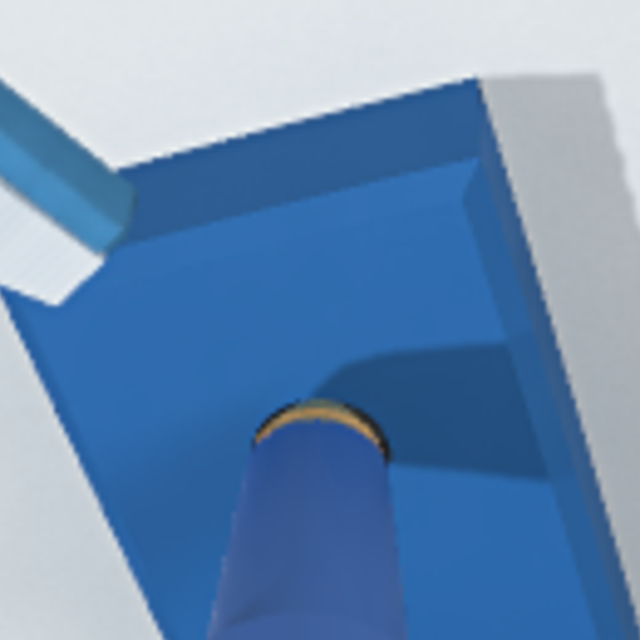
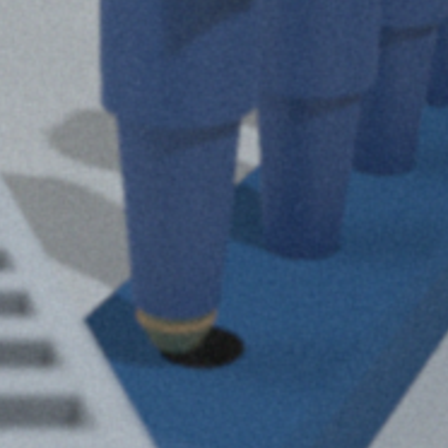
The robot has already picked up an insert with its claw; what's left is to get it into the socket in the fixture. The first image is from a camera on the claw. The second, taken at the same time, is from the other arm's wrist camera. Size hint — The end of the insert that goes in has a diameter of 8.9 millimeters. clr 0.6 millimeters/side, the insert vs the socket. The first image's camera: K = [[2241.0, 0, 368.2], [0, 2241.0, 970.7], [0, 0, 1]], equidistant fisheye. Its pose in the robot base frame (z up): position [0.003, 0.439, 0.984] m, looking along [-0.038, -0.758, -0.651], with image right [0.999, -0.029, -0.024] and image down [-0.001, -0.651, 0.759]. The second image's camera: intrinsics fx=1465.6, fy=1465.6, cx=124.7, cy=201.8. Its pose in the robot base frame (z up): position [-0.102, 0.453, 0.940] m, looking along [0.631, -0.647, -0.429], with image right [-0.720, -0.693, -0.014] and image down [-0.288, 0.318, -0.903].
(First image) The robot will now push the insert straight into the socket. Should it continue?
Not yet. Shift the insert 4.2 mm away from the camera. Then guide it straight in.
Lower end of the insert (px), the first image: [319, 430]
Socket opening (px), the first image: [321, 455]
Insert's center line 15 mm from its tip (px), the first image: [312, 566]
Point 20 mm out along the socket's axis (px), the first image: [309, 634]
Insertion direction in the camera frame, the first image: [0.02, -0.76, 0.65]
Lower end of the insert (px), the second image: [176, 340]
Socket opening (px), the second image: [201, 346]
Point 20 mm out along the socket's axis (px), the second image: [203, 190]
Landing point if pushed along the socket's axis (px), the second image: [176, 360]
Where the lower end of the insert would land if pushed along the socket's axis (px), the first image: [320, 408]
